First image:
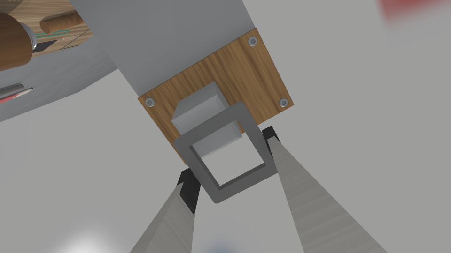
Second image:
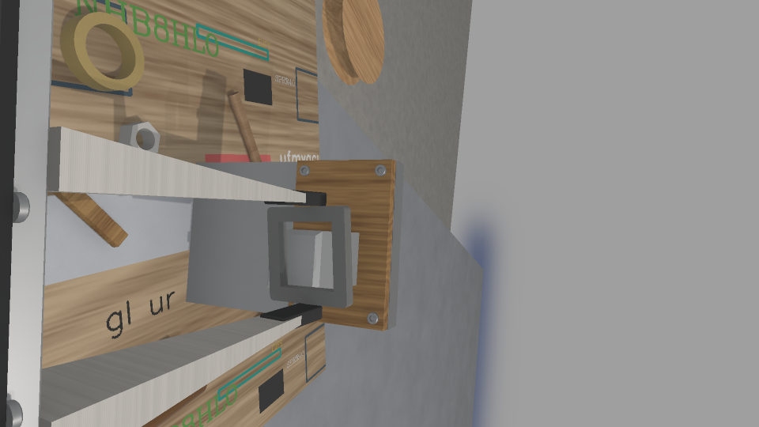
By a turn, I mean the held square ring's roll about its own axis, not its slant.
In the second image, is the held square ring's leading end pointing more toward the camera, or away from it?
Away
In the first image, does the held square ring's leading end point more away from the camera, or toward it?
Away
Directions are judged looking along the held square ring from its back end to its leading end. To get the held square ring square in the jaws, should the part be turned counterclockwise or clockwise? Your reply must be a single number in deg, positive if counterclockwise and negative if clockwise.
-2.8
